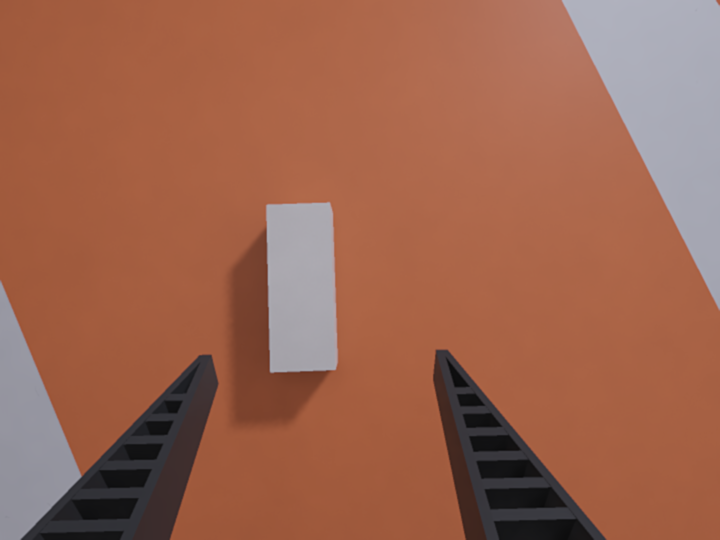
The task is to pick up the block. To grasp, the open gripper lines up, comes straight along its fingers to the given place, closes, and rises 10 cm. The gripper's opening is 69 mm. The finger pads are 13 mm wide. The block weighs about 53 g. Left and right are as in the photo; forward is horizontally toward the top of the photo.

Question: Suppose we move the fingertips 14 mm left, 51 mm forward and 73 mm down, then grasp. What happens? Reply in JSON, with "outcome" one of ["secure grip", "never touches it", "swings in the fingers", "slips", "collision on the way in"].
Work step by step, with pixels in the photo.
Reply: Open fingertips: (236, 239) and (378, 236)
Their height above the table: 17 mm
Way in: clear.
The fingers overlap it by 15 mm from their tips.
Width at the pads: 29 mm
Once gripped, the pads press on it head-on.
Weight: about 53 g
Center of mass: (303, 287)
The pads can hold that.
Answer: {"outcome": "secure grip"}
